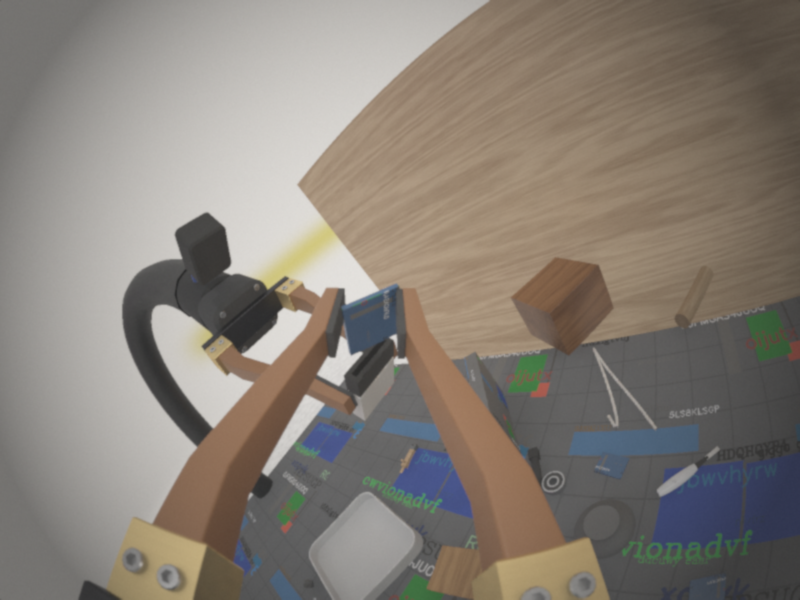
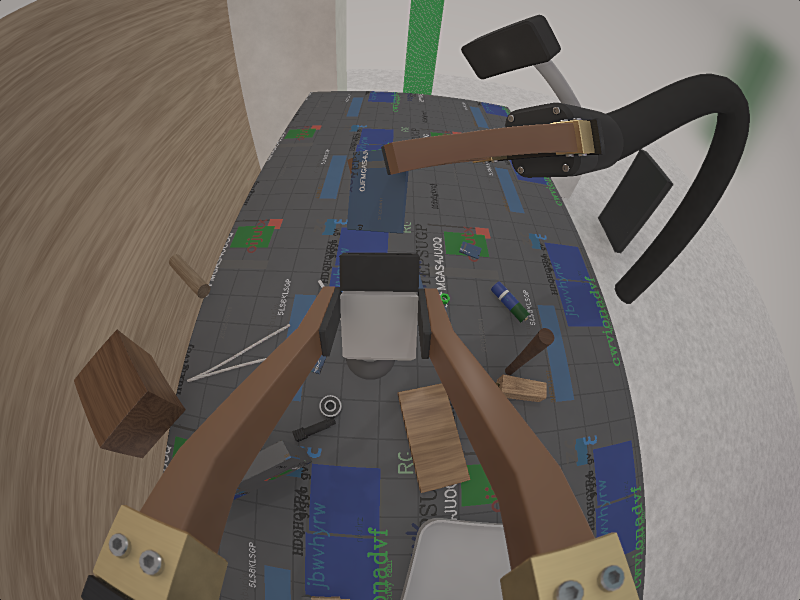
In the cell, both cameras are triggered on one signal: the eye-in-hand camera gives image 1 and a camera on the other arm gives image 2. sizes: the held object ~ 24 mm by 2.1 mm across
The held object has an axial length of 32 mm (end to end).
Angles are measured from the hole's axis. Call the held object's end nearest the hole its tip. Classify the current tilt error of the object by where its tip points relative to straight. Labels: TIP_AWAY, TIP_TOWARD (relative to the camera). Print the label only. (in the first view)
TIP_AWAY
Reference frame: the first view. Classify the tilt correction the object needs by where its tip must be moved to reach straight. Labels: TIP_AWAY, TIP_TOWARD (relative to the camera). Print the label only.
TIP_TOWARD
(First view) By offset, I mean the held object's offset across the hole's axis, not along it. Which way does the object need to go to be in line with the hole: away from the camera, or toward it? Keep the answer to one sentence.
It needs to go toward the camera.
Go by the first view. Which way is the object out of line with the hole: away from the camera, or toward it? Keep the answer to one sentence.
It is out of line away from the camera.
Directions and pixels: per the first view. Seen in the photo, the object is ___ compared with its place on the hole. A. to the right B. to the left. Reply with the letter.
A
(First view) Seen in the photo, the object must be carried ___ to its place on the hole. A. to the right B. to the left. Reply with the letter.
B
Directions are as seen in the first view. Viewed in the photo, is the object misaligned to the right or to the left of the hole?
Right
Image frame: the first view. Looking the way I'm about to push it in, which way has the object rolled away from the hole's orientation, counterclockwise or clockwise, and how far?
Clockwise, 27°.
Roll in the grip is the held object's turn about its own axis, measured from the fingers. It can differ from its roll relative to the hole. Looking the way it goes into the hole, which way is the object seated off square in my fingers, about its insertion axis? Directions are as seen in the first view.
Counterclockwise
